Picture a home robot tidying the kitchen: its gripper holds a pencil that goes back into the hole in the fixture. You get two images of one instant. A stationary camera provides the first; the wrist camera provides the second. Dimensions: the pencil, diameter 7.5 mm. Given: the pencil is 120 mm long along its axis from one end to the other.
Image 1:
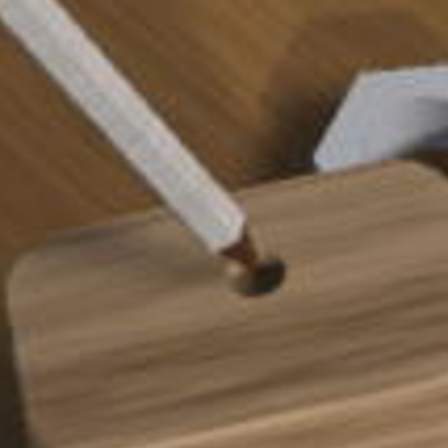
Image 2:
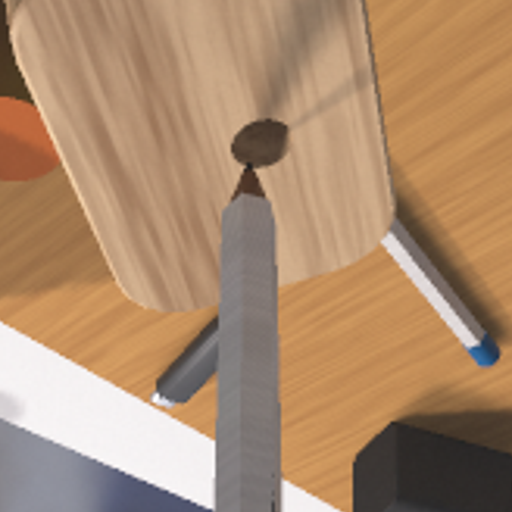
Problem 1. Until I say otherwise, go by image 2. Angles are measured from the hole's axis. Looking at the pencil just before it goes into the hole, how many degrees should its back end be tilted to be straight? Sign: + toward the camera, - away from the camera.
-19°
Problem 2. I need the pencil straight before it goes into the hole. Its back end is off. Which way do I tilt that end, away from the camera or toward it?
Away from the camera.
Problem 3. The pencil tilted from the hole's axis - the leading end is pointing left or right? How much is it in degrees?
7° right
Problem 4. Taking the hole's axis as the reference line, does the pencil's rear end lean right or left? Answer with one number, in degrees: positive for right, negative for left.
-7
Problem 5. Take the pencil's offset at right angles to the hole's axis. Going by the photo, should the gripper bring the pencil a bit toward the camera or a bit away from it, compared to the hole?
A bit toward the camera, 1.0 mm.
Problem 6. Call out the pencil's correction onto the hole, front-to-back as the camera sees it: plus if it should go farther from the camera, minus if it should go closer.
-1.0 mm
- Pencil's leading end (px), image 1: (264, 275)
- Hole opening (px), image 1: (256, 273)
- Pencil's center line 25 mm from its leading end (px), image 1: (187, 190)
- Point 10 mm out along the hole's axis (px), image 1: (247, 227)
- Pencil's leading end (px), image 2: (249, 164)
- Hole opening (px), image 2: (261, 144)
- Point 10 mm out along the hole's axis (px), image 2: (275, 198)
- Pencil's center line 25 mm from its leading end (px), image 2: (248, 262)
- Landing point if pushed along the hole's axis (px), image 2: (246, 154)
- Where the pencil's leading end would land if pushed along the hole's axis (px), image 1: (265, 284)
